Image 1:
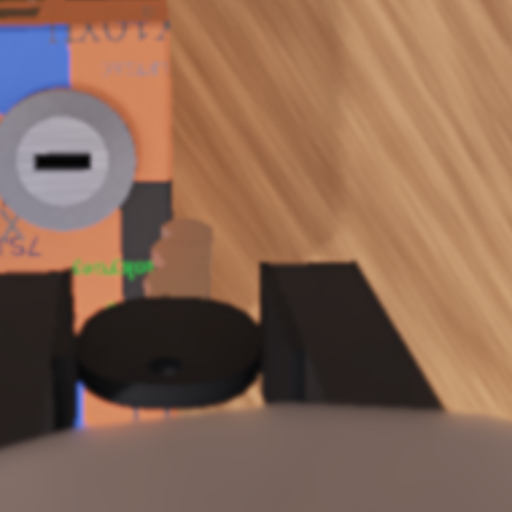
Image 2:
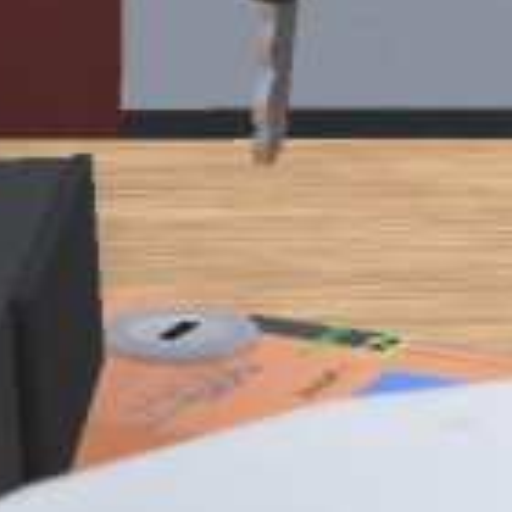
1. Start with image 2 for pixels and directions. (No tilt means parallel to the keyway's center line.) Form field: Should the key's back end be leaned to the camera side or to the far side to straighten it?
The back end should be leaned 7° to the far side.
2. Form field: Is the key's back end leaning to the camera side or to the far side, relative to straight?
The back end leans 7° to the camera side.
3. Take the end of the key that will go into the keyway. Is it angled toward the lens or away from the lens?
Away from the lens
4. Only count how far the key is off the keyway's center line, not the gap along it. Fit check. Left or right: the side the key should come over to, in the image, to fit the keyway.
Left
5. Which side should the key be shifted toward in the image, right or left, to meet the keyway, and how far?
Left, 11.8 mm
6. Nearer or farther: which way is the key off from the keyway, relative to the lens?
Farther
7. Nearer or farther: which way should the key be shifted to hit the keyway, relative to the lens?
Nearer
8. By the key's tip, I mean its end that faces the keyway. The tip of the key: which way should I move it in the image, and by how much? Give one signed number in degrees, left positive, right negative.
-4°
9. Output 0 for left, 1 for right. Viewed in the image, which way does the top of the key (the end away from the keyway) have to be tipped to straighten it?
0
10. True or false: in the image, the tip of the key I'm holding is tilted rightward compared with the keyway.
False
